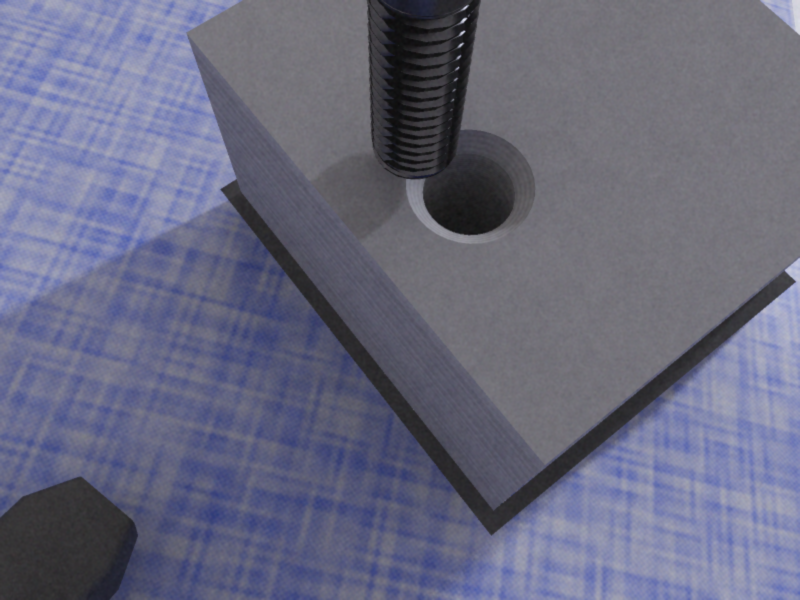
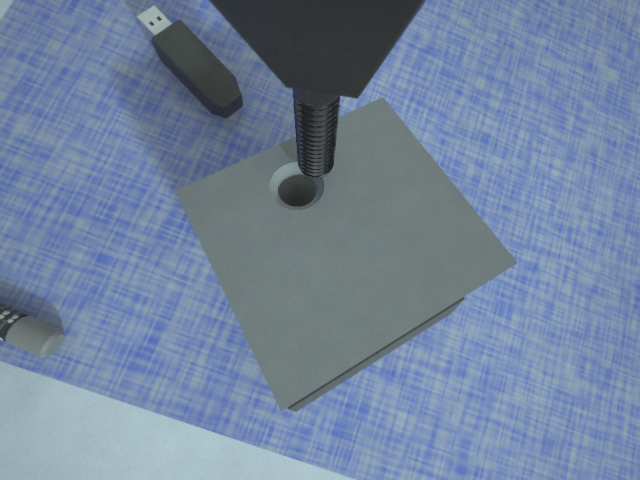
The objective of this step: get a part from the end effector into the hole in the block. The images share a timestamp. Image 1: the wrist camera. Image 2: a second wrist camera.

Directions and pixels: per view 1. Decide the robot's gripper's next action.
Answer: Shift the part 7.0 mm to the right and 3.3 mm toward the viewer. Then guide it straight in.
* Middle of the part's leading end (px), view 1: (414, 143)
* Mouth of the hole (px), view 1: (470, 184)
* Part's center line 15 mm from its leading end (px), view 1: (419, 58)
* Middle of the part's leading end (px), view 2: (315, 163)
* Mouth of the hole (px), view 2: (297, 185)
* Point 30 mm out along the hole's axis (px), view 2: (289, 103)
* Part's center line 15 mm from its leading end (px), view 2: (316, 125)
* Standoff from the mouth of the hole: 1.9 mm
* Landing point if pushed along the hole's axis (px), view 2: (315, 167)
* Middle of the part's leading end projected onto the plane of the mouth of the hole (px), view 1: (413, 152)

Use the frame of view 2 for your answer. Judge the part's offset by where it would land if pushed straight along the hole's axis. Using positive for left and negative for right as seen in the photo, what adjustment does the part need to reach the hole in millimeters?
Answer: +5.3 mm

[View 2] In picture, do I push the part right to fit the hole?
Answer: No
